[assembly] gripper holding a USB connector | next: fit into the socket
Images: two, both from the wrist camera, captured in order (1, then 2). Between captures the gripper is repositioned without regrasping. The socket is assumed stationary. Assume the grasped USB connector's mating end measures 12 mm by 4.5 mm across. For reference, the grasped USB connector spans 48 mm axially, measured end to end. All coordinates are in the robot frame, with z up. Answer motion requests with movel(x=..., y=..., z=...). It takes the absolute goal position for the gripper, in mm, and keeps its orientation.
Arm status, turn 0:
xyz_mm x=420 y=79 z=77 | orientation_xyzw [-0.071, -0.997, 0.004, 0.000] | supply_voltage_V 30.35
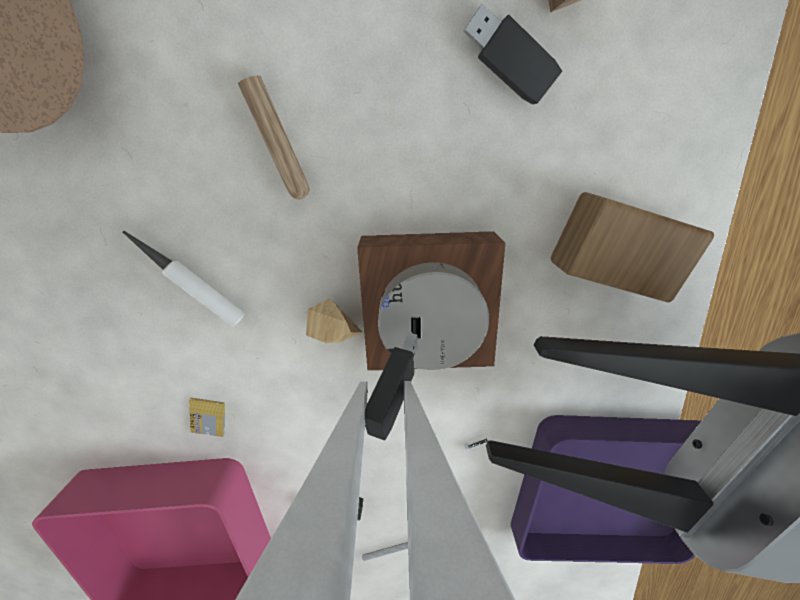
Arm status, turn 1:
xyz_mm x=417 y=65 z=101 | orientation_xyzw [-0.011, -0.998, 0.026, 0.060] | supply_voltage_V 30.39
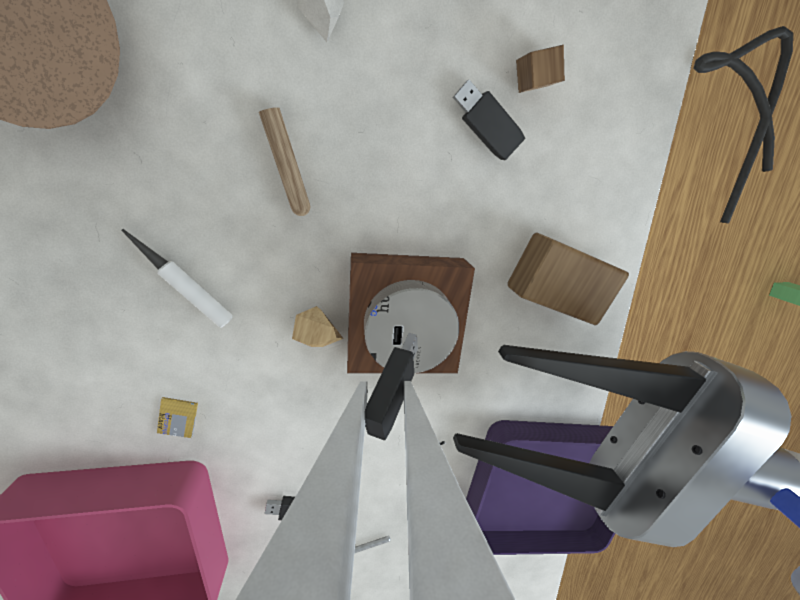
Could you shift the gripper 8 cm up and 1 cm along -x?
movel(x=407, y=65, z=181)
